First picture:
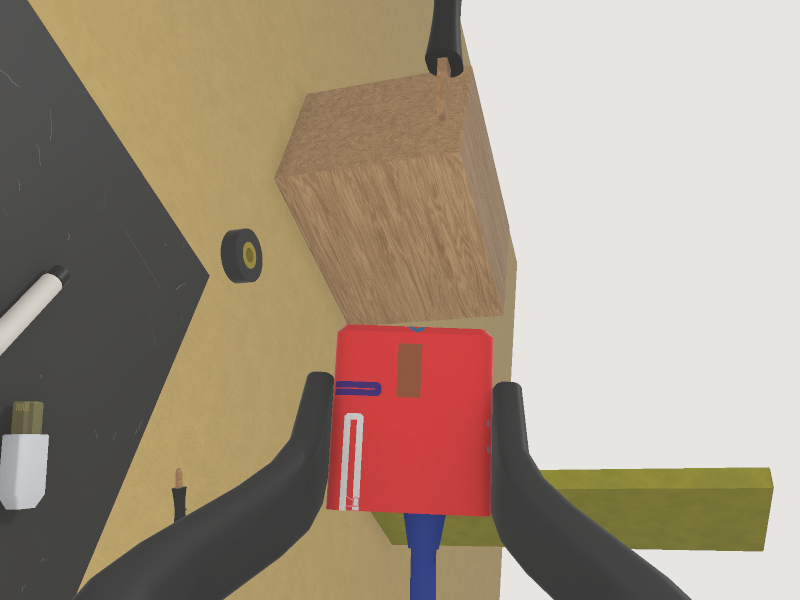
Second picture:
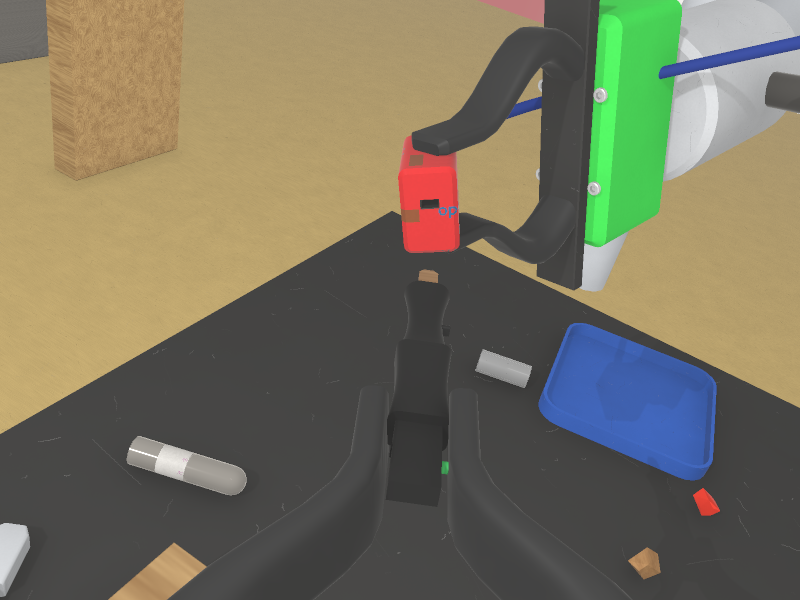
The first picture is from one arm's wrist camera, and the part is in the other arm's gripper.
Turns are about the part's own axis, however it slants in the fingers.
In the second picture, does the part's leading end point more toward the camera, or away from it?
Away
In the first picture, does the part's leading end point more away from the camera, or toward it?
Toward
